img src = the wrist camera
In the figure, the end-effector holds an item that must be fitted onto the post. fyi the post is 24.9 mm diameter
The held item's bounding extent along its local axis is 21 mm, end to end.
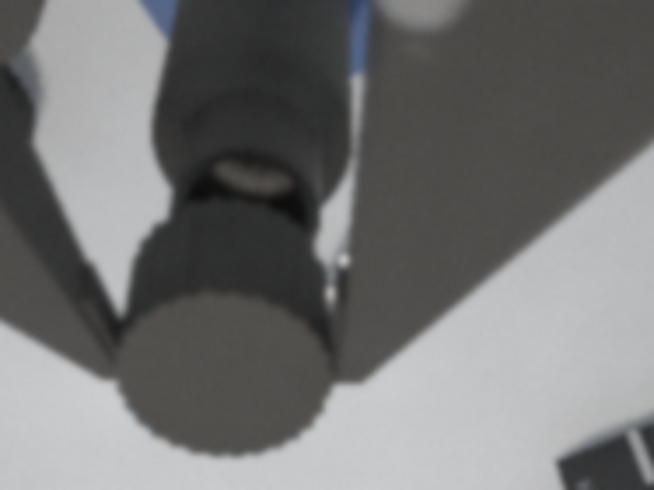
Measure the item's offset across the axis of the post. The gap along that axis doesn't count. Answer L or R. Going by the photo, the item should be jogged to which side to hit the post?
R
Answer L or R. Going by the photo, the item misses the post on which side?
L
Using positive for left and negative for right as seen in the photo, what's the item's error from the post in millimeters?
+1.4 mm
